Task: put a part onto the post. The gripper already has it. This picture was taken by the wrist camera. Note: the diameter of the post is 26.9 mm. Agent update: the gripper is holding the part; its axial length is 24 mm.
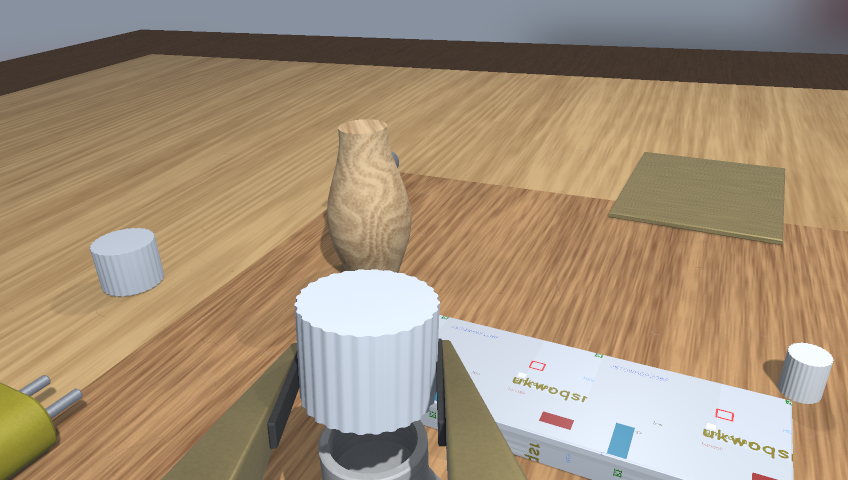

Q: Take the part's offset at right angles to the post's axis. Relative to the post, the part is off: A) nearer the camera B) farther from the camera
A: A
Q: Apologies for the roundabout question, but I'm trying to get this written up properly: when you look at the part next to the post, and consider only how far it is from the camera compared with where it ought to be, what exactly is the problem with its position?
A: It's too close to the camera
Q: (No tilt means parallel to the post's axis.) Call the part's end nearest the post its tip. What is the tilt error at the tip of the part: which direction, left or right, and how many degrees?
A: Left, 4°
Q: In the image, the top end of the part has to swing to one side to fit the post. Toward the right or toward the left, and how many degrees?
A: Toward the left, 4°
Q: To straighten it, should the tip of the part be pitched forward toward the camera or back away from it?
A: The tip should be pitched back away from the camera.
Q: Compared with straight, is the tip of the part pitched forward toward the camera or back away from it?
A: The tip is pitched forward toward the camera.
